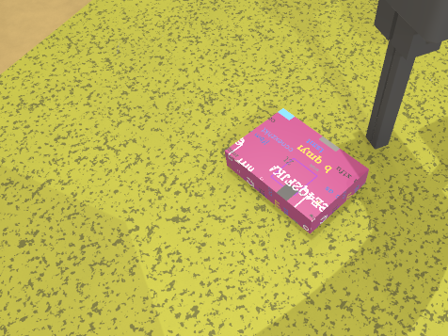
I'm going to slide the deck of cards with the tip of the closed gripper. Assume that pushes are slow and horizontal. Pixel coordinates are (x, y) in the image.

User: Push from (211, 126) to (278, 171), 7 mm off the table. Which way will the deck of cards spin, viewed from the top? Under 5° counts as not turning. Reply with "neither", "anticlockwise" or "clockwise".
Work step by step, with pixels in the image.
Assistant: In the image, it goes mostly right.
The center of mass is at (295, 167).
The push's line passes below the center of mass.
Pushing right, below the center of mass, turns it counterclockwise.
Answer: anticlockwise
